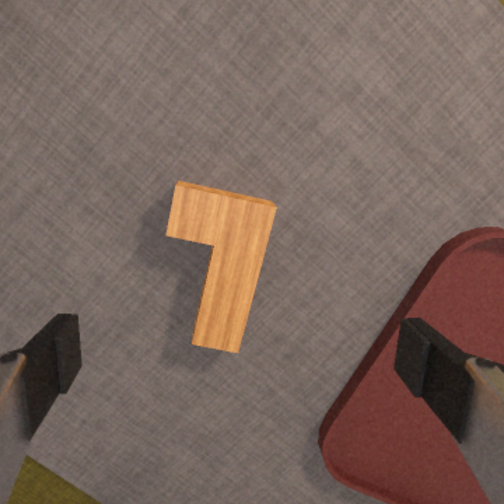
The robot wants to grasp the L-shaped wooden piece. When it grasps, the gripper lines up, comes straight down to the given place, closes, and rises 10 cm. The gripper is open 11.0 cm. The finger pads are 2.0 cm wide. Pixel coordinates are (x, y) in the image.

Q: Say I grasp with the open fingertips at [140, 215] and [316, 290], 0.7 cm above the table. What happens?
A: It's held firmly, and lifts cleanly.
